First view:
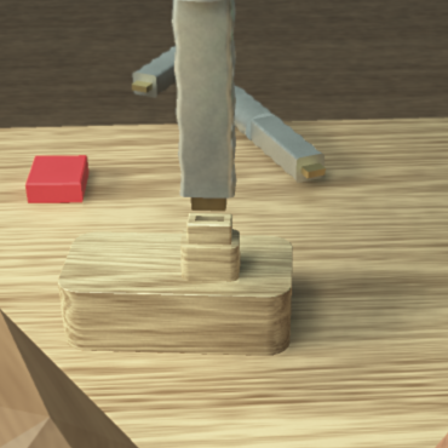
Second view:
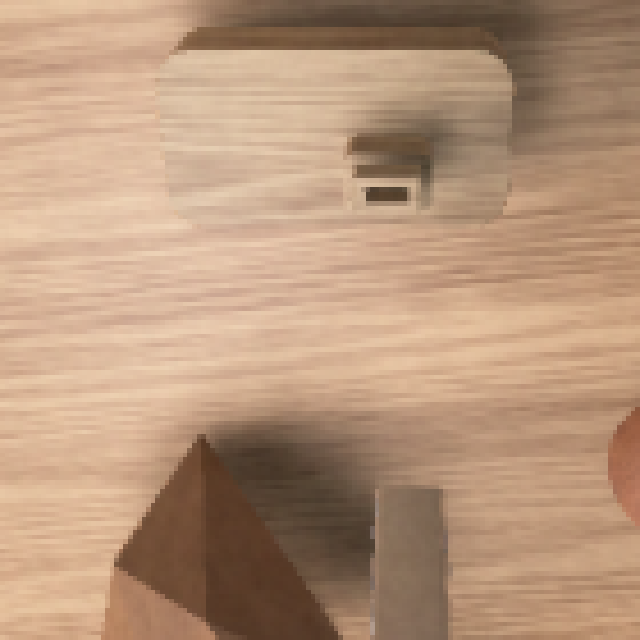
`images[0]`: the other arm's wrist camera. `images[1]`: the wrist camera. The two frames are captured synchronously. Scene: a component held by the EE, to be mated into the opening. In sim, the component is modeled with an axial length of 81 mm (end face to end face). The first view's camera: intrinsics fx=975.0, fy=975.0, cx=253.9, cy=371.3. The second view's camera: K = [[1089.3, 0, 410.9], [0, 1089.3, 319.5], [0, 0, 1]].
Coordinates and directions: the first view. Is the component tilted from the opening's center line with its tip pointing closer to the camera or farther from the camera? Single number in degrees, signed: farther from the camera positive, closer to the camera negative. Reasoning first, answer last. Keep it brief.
Tip at (209, 208)
30 mm back along its center line: (205, 72)
If it were straight, that would be at (205, 72)
The difference has a component of 0.2 px closer to the camera
At about 1.77 px/mm, that's 0.2 / 1.77 = 0.1 mm
Its rear end leans asin(0.1 / 30) = 0° that way
Final answer: 0
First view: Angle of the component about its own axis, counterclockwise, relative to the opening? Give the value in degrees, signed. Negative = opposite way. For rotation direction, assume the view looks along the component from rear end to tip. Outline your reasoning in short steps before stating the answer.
Across its tip, its midline runs from (191, 207) to (226, 208)
Matched to the opening, that would run from (191, 207) to (226, 208)
So it's rolled about 0°
Final answer: 0
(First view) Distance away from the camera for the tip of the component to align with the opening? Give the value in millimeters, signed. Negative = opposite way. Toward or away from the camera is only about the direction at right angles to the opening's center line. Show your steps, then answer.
The first view: tip at (209, 208), opening at (209, 218)
The second view: tip at (410, 493), opening at (387, 195)
Let g be the gap along the axis, d the offset away from the first view's camera, and s the offset to the right in the first view
s ≈ -0.1 mm
In the first view it looks 2.2 mm out along the axis: 0.88 g + 0.47 d = 2.2
In the second view it looks 50.2 mm out along the axis: 0.35 g - 0.93 d - 0.15 s = 50.2
Solving: g = 26.1 mm, d = -44.1 mm
Final answer: 44.1
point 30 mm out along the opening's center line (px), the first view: (206, 111)
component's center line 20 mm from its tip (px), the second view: (410, 571)
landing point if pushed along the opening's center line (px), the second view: (410, 412)
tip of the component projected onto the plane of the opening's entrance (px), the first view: (211, 308)
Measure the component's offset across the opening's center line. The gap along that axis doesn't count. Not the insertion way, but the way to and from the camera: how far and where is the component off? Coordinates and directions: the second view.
44.1 mm too far from the camera
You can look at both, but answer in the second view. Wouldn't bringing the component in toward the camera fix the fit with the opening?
Yes
